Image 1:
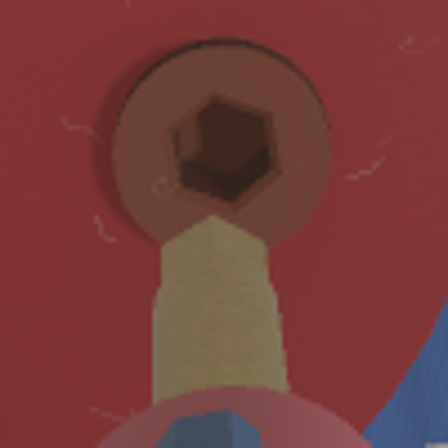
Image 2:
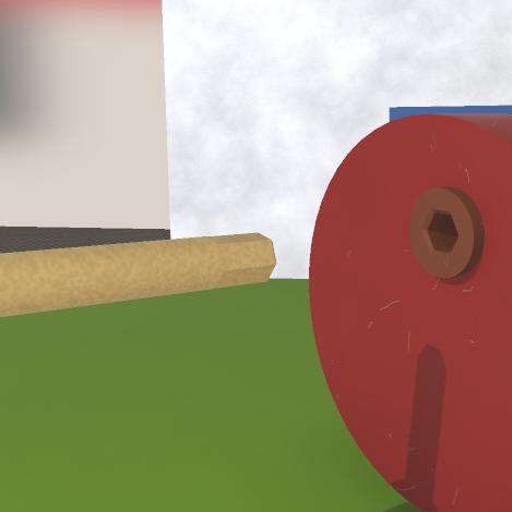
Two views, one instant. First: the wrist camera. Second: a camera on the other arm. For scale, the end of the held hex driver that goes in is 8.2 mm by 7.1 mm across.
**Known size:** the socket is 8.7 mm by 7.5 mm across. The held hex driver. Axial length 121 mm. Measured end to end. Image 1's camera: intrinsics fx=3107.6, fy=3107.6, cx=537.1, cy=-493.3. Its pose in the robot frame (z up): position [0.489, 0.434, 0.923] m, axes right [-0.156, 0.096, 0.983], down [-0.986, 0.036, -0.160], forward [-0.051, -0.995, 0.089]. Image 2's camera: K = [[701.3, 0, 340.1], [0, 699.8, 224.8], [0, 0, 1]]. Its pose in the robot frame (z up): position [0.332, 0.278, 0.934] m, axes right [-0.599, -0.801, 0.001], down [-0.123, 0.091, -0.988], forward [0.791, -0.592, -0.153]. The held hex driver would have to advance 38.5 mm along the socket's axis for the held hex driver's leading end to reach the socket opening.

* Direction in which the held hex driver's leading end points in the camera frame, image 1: [-0.12, -0.03, 0.99]
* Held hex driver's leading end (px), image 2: (265, 256)
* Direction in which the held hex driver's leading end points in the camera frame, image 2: [0.80, -0.07, 0.60]
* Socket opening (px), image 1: (222, 153)
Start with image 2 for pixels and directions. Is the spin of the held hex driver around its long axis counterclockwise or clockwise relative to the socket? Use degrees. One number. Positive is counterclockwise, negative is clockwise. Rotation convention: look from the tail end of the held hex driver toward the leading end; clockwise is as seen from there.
-8
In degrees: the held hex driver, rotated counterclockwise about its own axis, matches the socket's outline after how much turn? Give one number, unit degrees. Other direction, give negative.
8
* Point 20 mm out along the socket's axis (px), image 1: (220, 218)
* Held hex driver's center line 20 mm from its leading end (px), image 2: (147, 269)
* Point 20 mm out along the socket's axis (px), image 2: (359, 244)
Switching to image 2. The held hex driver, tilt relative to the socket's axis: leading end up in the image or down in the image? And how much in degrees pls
1° down
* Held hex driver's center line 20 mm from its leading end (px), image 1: (218, 359)
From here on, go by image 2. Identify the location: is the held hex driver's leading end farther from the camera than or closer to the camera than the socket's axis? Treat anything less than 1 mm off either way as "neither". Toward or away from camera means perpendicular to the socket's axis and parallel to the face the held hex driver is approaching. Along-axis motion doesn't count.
Farther
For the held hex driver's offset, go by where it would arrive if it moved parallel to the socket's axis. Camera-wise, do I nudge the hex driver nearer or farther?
nearer
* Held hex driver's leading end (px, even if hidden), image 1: (213, 271)
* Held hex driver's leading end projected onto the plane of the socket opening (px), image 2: (435, 233)
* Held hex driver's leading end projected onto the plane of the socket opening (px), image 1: (217, 139)
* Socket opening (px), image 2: (439, 233)
